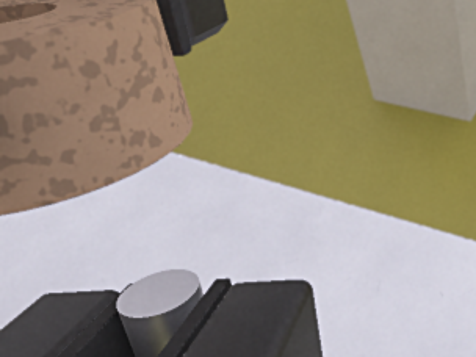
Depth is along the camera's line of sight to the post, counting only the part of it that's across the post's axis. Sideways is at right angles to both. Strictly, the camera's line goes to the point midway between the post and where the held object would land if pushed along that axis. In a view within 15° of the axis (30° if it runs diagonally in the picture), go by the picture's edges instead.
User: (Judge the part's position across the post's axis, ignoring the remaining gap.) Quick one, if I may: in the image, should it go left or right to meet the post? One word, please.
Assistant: right

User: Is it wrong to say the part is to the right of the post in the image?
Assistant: Yes

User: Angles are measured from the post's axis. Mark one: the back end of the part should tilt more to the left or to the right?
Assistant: right

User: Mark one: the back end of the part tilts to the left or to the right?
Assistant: left

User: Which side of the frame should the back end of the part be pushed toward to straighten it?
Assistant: Right
